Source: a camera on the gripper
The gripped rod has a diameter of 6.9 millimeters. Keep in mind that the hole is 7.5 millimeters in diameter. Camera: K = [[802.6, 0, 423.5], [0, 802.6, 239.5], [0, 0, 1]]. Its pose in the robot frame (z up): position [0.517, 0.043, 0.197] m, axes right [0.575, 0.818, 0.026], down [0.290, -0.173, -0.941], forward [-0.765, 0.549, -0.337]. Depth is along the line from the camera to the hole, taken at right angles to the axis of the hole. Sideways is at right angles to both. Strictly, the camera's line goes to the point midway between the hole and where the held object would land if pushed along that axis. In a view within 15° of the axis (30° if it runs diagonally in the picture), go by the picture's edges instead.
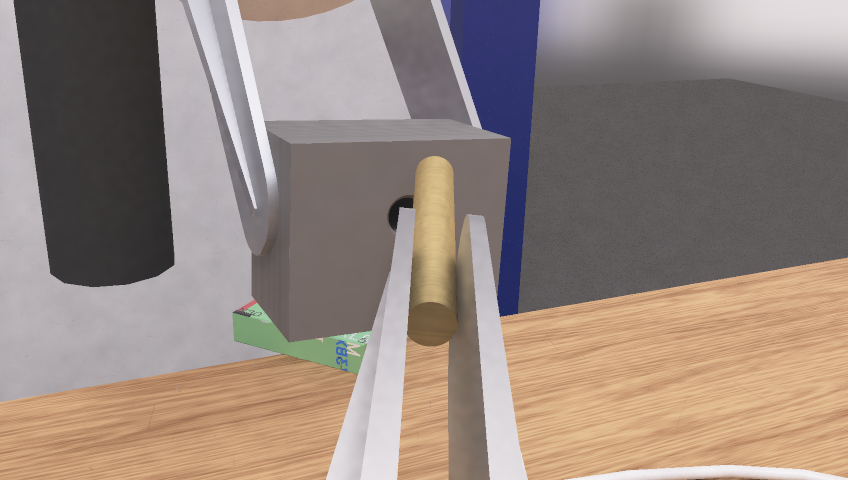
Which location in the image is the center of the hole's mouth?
(407, 216)

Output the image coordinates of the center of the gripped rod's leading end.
(434, 173)

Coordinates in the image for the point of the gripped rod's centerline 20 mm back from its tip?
(433, 223)

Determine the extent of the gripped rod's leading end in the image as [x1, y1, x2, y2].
[415, 156, 453, 190]

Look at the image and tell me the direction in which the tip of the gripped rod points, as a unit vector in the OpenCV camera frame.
[0.02, -0.47, 0.88]

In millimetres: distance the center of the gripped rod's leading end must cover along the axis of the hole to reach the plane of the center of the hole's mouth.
10.4 mm

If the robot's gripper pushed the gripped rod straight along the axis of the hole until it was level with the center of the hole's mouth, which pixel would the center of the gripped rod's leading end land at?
(409, 162)

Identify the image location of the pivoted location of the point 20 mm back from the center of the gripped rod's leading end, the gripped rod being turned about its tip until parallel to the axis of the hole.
(491, 199)

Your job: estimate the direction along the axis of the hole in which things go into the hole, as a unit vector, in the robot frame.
[-0.99, 0.15, -0.04]

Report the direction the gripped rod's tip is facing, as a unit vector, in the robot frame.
[-0.80, 0.58, 0.14]

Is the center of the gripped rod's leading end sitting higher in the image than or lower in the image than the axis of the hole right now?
Higher

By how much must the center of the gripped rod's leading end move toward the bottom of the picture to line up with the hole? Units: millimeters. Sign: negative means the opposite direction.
9.6

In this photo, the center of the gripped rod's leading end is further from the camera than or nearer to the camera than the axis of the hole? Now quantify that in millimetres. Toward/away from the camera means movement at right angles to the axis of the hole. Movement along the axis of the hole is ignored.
5.0 mm nearer

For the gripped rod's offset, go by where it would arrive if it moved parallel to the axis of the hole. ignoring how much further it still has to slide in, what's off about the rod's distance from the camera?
it's too close

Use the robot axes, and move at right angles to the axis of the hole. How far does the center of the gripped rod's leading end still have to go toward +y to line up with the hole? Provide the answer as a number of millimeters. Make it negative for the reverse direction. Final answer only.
-0.6

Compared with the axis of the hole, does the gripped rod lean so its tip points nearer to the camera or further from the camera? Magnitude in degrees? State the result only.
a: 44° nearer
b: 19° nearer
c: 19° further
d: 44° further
c

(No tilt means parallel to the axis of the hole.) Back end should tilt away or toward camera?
away

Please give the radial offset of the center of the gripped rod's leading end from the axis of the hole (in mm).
10.8
